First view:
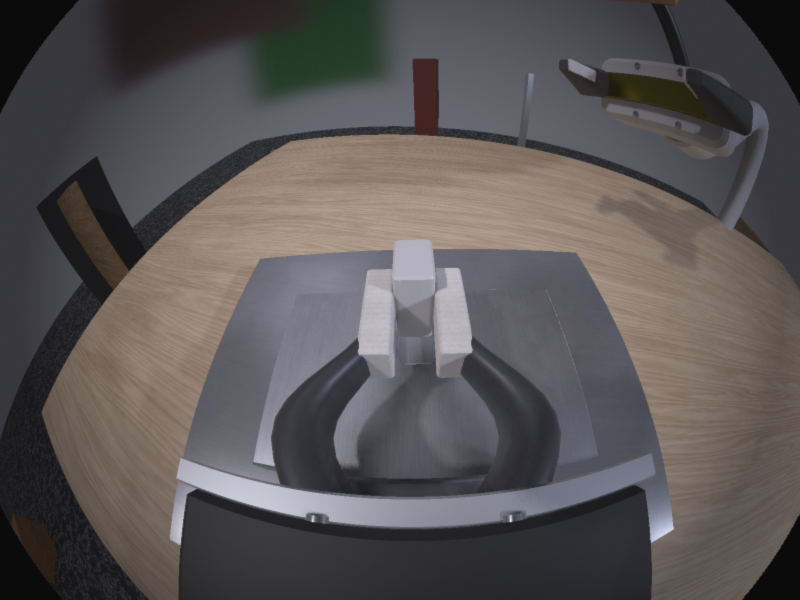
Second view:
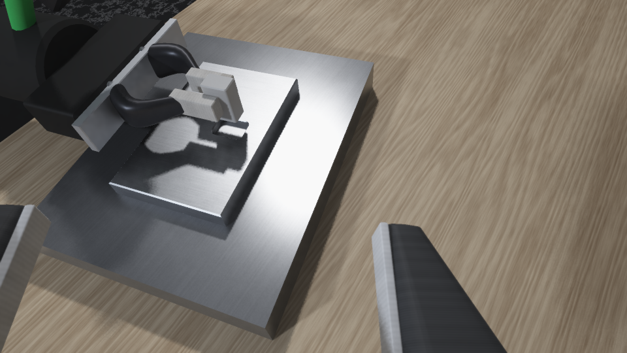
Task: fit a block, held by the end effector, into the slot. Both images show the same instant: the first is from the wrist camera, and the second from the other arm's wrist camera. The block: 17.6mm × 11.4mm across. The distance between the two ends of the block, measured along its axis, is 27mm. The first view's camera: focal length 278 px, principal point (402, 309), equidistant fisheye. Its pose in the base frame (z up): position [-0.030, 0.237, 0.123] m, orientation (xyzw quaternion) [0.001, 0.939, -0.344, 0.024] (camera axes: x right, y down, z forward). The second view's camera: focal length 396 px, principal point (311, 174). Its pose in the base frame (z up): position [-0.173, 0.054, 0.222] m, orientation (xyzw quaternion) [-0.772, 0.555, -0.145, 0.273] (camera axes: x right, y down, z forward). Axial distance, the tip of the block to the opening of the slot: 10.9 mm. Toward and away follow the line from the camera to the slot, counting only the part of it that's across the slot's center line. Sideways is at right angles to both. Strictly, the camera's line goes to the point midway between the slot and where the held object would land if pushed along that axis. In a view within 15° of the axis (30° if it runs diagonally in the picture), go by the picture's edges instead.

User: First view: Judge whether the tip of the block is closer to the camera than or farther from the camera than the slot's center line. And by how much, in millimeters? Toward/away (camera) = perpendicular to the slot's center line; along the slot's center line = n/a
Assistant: farther, 1 mm
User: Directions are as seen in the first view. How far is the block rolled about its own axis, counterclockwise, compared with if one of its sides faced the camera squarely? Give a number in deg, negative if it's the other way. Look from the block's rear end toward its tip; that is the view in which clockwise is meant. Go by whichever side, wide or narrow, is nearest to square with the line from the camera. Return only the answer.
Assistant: 0.0
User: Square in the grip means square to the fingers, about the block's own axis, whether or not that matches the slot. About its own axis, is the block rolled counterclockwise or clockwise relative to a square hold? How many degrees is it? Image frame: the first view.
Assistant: 0.0 degrees
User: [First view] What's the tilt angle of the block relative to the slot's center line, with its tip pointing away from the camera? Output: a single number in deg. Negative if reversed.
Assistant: 0.0
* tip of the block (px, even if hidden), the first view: (414, 317)
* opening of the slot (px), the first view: (418, 337)
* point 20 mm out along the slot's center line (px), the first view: (418, 302)
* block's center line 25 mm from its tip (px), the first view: (413, 262)
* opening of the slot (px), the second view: (230, 127)
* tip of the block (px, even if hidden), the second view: (228, 114)
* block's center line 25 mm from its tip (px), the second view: (217, 84)
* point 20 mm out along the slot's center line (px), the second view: (222, 105)
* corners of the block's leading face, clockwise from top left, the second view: (220, 106), (243, 111), (236, 122), (213, 117)
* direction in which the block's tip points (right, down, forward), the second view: [0.08, 0.58, 0.81]
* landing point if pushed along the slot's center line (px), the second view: (232, 126)
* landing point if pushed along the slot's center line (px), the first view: (414, 335)
